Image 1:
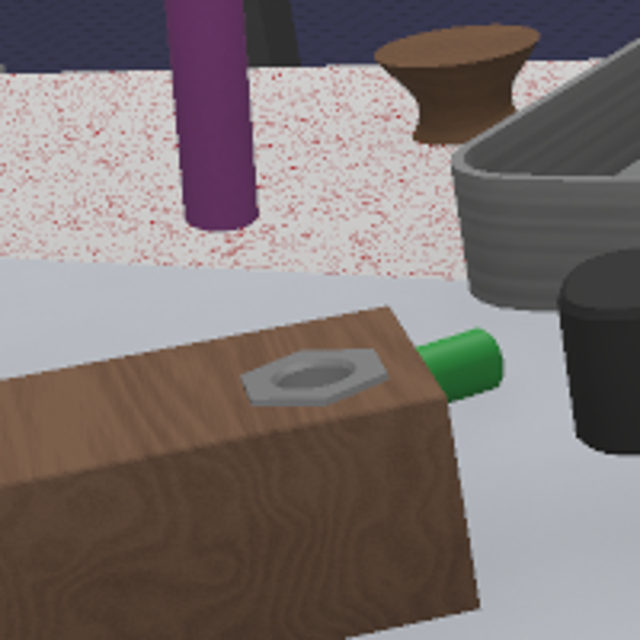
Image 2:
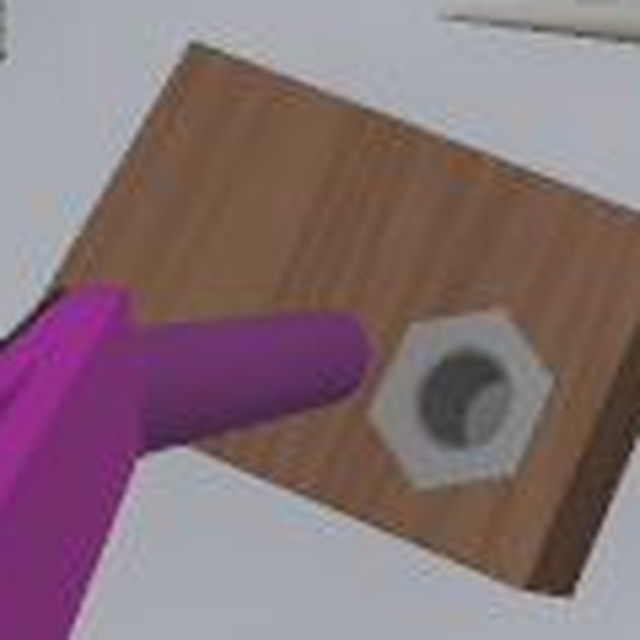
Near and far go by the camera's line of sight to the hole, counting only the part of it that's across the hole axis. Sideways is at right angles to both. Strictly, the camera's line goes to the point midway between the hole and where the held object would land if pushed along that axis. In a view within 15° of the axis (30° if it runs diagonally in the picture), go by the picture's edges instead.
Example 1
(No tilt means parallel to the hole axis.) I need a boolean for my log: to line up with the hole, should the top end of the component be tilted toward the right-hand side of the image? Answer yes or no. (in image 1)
no

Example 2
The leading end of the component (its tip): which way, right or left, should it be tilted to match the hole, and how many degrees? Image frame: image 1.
Right, 5.5°

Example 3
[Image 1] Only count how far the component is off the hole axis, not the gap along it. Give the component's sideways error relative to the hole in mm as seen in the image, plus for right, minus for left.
-8 mm

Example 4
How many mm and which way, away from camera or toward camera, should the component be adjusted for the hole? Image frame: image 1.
3 mm away from the camera.

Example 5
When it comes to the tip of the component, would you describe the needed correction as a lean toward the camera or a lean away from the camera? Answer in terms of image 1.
Toward

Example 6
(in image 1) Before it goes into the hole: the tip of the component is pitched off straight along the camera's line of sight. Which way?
Away from the lens

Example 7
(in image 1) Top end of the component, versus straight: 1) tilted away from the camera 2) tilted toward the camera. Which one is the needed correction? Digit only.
1
